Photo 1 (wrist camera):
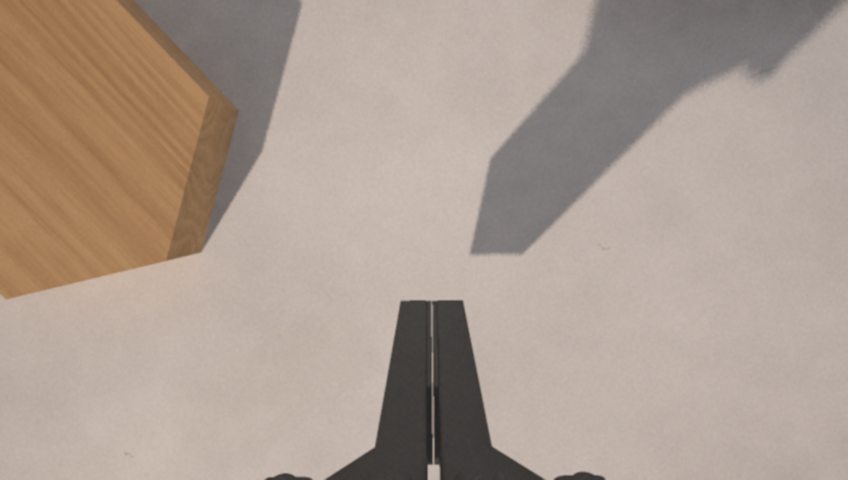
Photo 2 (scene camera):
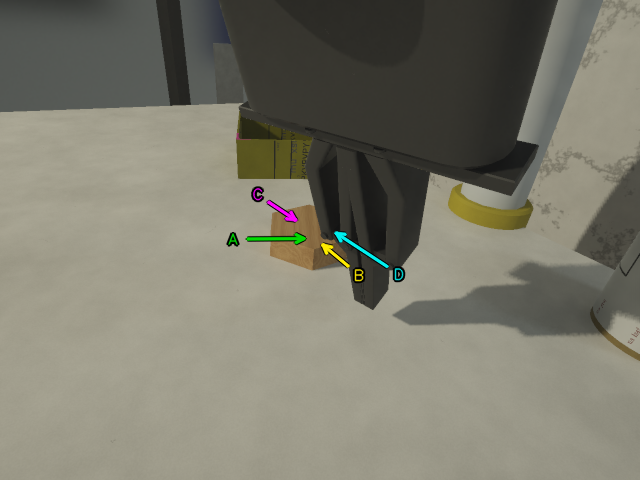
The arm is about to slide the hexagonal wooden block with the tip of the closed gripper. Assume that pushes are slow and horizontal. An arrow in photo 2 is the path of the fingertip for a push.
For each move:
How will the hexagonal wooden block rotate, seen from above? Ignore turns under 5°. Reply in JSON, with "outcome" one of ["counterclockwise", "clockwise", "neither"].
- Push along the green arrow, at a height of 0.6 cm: {"outcome": "neither"}
